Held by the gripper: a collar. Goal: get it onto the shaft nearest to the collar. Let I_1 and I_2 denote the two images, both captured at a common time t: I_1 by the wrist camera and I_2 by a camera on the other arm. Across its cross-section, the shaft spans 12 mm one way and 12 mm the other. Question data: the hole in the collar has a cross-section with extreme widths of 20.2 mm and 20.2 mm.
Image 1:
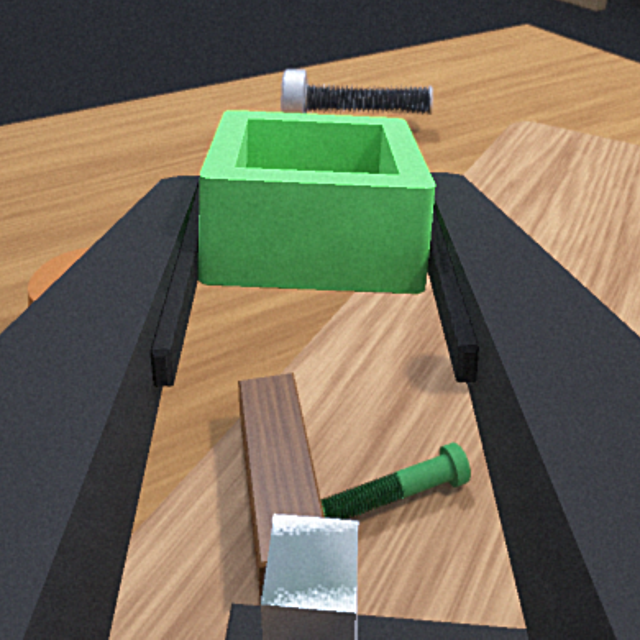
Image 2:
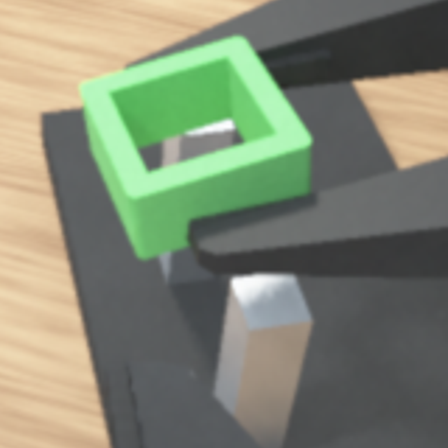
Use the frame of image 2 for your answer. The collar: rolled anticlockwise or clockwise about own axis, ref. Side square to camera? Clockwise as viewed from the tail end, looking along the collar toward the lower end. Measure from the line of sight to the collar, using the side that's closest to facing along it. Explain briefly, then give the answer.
Across its lower end, its midline runs from (113, 200) to (277, 150)
Square to the camera, that would run from (109, 184) to (284, 166)
So it's rolled about 16° anticlockwise
So: anticlockwise

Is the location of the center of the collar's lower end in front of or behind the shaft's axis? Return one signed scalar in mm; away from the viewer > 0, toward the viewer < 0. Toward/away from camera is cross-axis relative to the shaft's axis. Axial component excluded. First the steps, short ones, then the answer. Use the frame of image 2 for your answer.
Image 2: lower end at (195, 175), shaft at (271, 299)
Image 1: lower end at (311, 237), shaft at (312, 560)
Let g be the gap along the axis, d the offset away from image 2's camera, and s the offset to the right in image 2
s ≈ -15.8 mm
In image 2 it looks 17.0 mm out along the axis: 0.62 g + 0.78 d + 0.05 s = 17.0
In image 1 it looks 36.5 mm out along the axis: 0.58 g - 0.39 d - 0.72 s = 36.5
Solving: g = 38.2 mm, d = -7.6 mm
So: -7.6

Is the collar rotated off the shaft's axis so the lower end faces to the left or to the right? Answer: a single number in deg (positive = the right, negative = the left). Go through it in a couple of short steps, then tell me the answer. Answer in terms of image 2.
Lower end at (195, 175)
10 mm back along its center line: (191, 130)
If it were straight, that would be at (200, 131)
The difference has a component of 9.4 px to the left
At about 6.51 px/mm, that's 9.4 / 6.51 = 1.4 mm
Its tail end leans asin(1.4 / 10) = 8° that way, so its lower end points to the right
So: 8

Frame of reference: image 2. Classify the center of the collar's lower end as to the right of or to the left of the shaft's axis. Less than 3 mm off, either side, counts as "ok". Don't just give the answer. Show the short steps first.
Lower end at (195, 175), shaft at (271, 299)
Gap along the axis ≈ 38.4 mm
Pushed straight on, it lands at (181, 318)
Its miss has a component of 86.1 px to the left
Scale that way ≈ 5.44 px/mm
Offset = 86.1 / 5.44 = 15.8 mm
So: left

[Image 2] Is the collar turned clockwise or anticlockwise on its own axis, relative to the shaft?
anticlockwise

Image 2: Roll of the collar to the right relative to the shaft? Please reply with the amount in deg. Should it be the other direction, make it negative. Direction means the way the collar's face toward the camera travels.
5
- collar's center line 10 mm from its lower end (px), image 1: (314, 170)
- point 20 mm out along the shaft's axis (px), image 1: (310, 446)
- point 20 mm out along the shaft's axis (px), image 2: (284, 230)
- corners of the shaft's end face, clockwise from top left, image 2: (231, 279), (292, 270), (312, 320), (249, 330)
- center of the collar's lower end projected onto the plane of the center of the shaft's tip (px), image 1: (314, 447)
